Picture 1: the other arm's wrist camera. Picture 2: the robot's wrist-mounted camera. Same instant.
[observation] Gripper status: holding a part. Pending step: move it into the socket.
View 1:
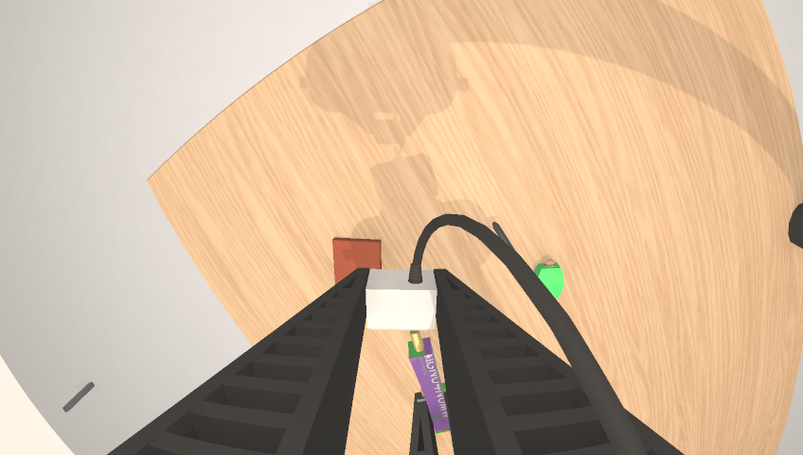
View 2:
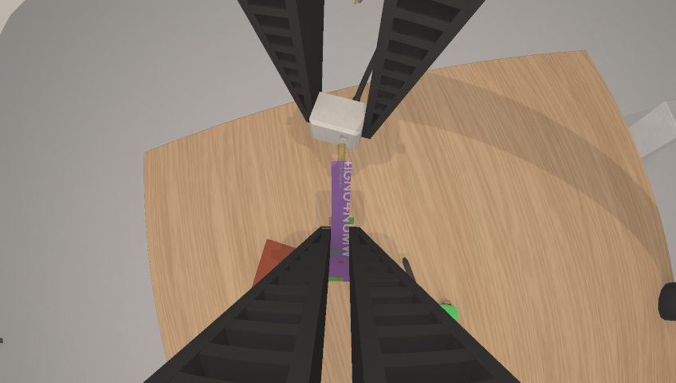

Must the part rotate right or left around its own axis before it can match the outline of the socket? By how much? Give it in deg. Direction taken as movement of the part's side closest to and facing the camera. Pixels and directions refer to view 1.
Unclear from this view: somewhere between 6° left and 31° right. A closer look or another angle would help.

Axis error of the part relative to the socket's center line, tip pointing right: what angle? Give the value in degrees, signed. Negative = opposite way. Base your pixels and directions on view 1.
-15

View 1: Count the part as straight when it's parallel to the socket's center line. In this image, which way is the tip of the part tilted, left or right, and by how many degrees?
Left, 15 degrees
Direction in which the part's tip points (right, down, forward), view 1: [-0.26, -0.89, -0.37]
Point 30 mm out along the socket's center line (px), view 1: (412, 386)
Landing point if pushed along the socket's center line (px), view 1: (414, 322)
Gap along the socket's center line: 3.3 mm
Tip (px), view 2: (341, 144)
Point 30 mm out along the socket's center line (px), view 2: (323, 202)

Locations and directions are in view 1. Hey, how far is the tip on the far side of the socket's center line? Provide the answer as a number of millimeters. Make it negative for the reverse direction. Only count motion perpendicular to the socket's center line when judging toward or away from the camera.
-0.1
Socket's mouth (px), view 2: (343, 138)

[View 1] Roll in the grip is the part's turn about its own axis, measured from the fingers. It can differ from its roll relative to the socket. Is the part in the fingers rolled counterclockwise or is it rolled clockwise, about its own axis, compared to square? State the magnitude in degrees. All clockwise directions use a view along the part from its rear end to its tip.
Hard to tell from this view: probably between 9° clockwise and 29° counterclockwise. I'd look again from closer, or from another side.
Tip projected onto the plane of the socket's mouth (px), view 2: (343, 138)

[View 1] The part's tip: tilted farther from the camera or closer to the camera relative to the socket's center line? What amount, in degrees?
Closer, 8°
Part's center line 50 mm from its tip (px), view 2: (339, 261)
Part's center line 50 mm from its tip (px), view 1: (441, 413)
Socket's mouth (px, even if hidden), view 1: (414, 322)
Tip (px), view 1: (414, 330)
